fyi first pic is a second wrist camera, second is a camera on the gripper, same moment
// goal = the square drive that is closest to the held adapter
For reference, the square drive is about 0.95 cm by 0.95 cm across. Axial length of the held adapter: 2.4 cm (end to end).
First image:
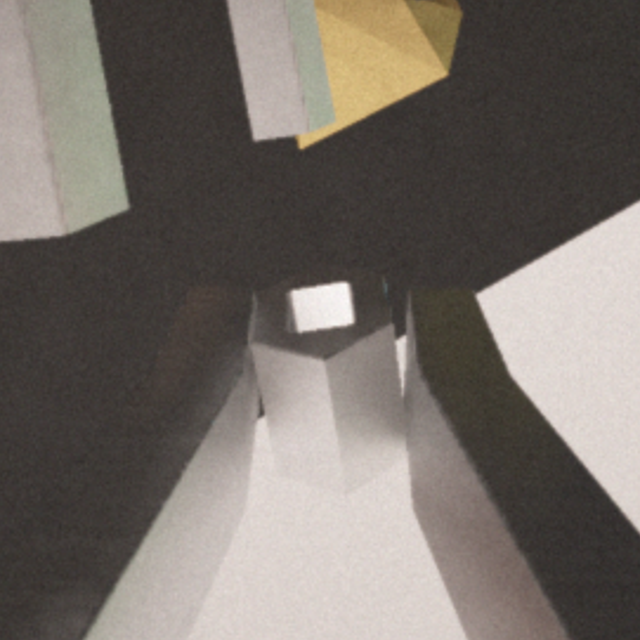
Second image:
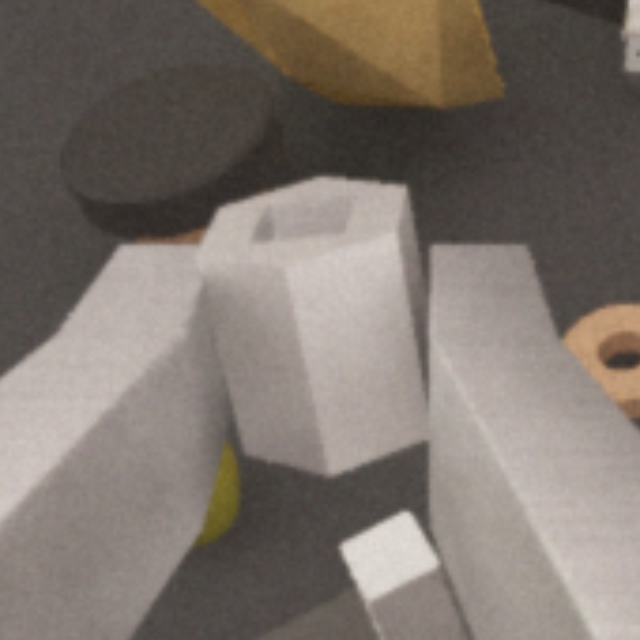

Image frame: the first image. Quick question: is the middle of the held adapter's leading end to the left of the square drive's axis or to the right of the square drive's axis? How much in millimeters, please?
1.3 mm left
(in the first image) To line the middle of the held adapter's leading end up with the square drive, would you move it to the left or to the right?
right
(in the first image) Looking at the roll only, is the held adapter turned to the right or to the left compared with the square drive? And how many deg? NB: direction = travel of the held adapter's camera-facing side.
26° right
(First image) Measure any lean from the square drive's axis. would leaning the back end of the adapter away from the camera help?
no
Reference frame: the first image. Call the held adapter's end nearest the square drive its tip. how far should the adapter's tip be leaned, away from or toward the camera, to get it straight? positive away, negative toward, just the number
+18°
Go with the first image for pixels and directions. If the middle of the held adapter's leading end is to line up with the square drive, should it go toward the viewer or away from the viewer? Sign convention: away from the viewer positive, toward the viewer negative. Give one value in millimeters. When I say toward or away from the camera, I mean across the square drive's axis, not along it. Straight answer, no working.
+0.4
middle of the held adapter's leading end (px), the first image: (320, 306)
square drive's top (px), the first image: (295, 130)
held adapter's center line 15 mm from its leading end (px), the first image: (333, 390)
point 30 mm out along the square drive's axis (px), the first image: (333, 331)
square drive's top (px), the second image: (388, 554)
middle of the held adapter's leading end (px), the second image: (345, 418)
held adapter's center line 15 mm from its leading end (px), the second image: (320, 295)
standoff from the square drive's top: 25.9 mm
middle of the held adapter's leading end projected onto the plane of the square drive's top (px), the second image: (398, 556)
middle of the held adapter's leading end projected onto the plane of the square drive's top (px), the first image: (287, 132)
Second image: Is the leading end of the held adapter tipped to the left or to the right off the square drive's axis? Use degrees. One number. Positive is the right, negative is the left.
-8
